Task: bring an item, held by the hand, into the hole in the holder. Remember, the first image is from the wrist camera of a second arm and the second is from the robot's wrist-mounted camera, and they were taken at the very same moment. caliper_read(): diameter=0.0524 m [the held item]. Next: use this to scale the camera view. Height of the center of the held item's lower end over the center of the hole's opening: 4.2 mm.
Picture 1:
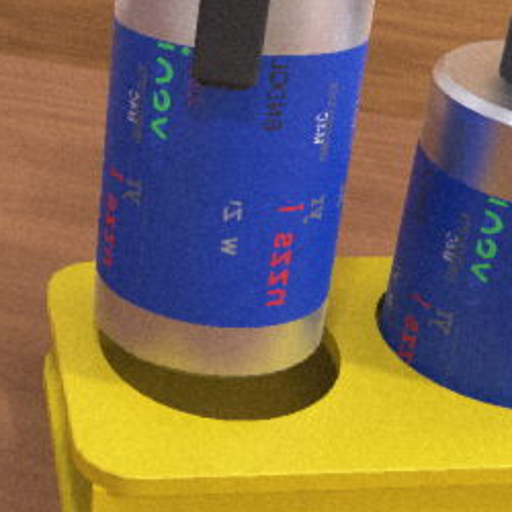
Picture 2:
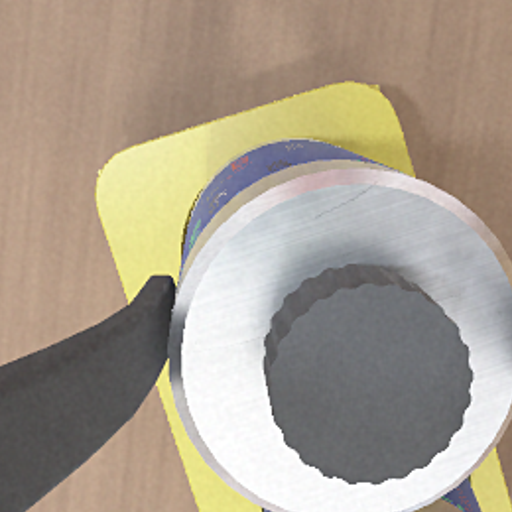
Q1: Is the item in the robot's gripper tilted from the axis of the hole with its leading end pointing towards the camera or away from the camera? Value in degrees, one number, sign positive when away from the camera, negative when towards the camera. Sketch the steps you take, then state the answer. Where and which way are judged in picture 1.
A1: If it were straight, the item would be seen about 55° from end-on
It's seen about 62° from end-on
Its rear end leans 62 - 55 = 7° away from the camera, so its leading end points towards the camera
Answer: -7
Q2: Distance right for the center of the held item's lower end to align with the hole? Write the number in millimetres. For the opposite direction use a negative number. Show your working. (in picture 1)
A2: Leading end at [204, 322], hole at [218, 341]
Gap along the axis ≈ 4.2 mm
Pushed straight in, it lands at [203, 337]
Its miss has a component of 15.7 px left
Scale that way ≈ 4.36 px/mm
Offset = 15.7 / 4.36 = 3.6 mm
Answer: 3.6
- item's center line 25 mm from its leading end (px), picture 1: [216, 224]
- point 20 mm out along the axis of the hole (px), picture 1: [227, 269]
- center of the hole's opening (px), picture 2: [290, 253]
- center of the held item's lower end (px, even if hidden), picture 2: [293, 242]
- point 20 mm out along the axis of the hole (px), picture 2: [288, 270]
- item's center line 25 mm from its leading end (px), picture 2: [304, 262]
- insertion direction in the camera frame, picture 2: [0.00, -0.11, 0.99]
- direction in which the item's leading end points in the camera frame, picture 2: [-0.11, -0.10, 0.99]
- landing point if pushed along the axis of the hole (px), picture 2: [293, 239]
